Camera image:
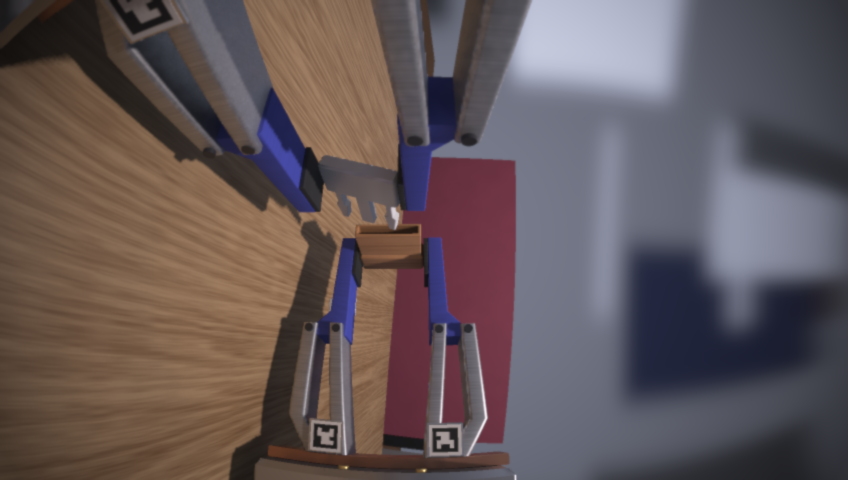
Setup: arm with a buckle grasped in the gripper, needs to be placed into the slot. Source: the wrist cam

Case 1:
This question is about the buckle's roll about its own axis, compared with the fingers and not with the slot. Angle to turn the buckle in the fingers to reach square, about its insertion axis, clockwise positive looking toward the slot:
-18°
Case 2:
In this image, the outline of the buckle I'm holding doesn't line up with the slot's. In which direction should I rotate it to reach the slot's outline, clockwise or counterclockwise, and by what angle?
Counterclockwise, 18°.
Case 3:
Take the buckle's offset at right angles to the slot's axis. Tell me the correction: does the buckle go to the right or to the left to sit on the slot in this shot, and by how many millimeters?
To the right, 8.0 millimeters
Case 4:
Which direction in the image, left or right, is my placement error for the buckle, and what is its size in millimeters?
Left, 8.0 mm
